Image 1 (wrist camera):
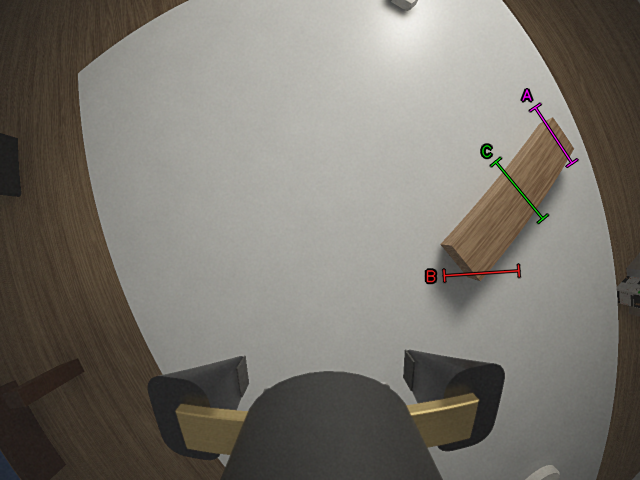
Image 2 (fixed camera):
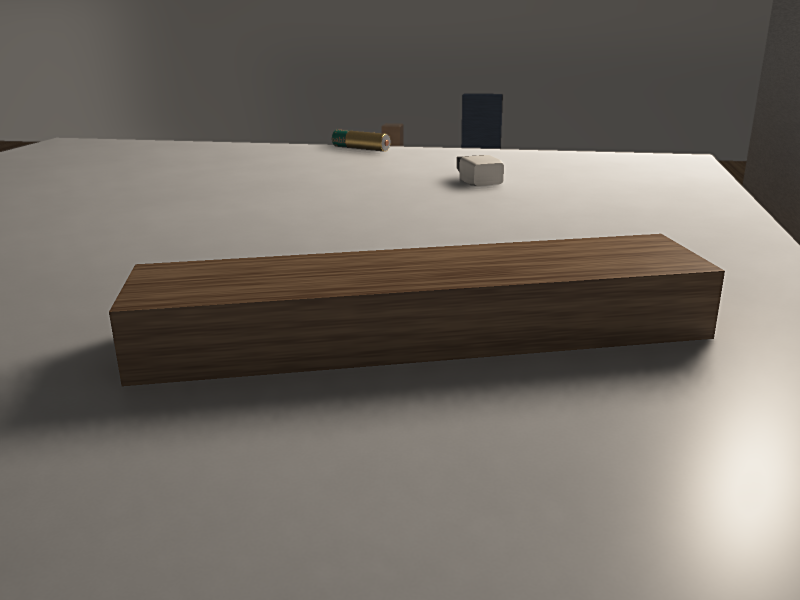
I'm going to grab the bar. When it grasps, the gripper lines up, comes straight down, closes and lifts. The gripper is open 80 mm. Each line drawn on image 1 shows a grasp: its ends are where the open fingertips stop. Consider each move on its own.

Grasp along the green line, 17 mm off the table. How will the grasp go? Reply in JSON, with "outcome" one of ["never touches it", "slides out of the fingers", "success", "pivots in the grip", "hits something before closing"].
{"outcome": "success"}

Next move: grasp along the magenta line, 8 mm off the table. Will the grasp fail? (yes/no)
no
